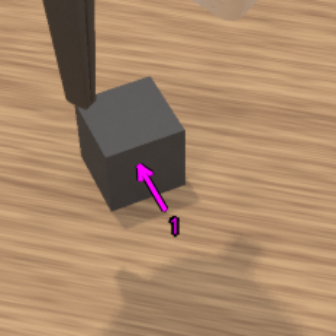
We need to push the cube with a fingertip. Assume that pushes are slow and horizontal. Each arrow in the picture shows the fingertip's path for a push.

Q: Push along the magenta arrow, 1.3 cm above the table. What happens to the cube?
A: It slides along with almost no turn.
